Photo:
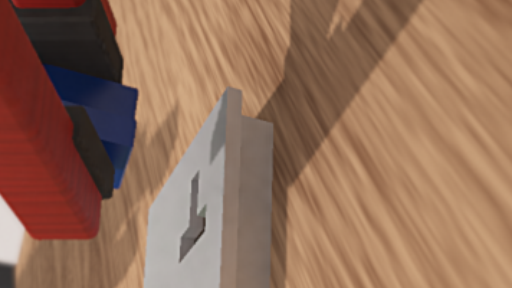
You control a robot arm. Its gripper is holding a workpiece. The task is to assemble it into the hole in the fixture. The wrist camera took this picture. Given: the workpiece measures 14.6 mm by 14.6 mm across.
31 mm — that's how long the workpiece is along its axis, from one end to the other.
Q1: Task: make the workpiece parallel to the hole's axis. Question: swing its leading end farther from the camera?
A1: yes

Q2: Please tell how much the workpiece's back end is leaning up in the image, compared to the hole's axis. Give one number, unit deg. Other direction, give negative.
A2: 0

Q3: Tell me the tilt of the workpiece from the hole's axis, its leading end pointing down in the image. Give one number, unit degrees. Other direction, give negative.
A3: 0

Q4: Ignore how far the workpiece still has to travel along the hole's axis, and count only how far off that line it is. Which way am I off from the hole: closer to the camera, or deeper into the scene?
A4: Closer to the camera.

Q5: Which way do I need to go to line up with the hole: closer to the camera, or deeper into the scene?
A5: Deeper into the scene.

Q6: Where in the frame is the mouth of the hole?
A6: (193, 210)

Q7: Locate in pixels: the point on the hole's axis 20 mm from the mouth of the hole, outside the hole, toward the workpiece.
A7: (81, 186)

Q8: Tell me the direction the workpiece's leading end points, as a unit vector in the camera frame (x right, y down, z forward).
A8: [0.93, 0.17, 0.33]

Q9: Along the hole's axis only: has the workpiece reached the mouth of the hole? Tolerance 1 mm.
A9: no

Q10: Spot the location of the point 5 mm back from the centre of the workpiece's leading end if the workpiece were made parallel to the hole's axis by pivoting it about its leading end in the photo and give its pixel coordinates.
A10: (102, 124)

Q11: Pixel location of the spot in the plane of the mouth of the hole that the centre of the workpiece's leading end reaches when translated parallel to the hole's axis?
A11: (211, 152)
